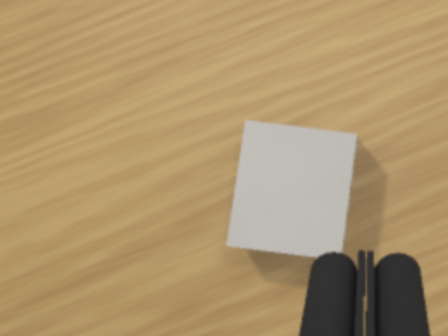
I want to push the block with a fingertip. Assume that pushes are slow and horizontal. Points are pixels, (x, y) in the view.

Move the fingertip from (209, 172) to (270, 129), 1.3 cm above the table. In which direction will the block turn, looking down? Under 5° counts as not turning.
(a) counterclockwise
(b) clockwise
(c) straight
b
